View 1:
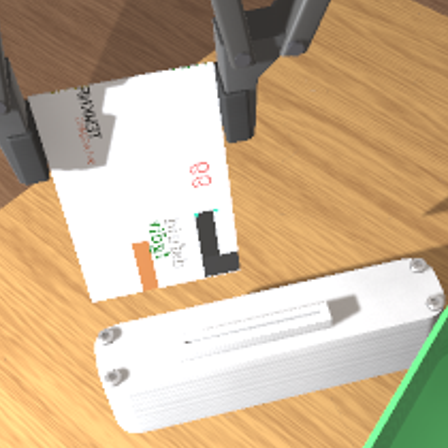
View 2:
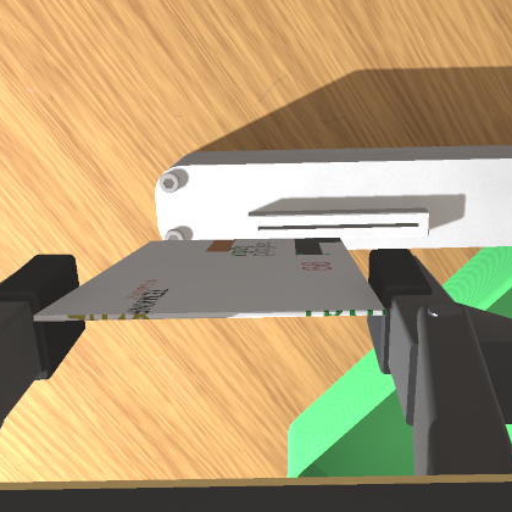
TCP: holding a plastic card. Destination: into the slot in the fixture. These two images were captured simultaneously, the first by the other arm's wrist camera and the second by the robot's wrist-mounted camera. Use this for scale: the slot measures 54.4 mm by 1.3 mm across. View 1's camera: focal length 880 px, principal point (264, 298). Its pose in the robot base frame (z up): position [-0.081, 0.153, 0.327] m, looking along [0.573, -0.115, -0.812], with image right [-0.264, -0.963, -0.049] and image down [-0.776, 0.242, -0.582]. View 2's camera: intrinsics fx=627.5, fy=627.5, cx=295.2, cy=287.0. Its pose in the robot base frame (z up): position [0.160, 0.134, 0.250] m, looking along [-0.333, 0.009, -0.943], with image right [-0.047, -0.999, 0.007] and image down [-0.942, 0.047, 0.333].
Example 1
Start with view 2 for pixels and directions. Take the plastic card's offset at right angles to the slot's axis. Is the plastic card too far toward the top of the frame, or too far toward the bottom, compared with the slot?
Too far toward the top
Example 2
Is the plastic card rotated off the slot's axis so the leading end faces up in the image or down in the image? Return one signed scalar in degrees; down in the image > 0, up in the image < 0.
7
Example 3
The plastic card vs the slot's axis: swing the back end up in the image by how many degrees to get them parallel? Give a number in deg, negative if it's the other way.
-7
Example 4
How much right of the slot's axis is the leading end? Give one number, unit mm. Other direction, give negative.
-29
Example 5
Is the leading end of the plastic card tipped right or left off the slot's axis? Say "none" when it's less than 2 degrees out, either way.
none
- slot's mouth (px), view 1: (253, 327)
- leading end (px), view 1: (166, 285)
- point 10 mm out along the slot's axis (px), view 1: (251, 312)
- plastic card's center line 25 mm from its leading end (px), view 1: (155, 234)
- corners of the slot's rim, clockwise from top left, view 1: (187, 341), (317, 310), (318, 313), (187, 343)
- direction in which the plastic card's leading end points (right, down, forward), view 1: [0.07, 0.68, 0.73]
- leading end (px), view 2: (245, 240)
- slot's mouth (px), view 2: (338, 226)
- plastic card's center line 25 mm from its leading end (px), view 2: (239, 254)
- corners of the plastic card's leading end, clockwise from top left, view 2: (156, 240), (334, 237), (334, 240), (156, 243)
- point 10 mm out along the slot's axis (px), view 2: (340, 233)
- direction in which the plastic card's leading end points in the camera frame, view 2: [-0.01, -0.21, 0.98]
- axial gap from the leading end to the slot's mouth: 32 mm
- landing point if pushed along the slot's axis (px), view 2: (252, 215)
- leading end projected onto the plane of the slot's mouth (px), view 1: (178, 334)
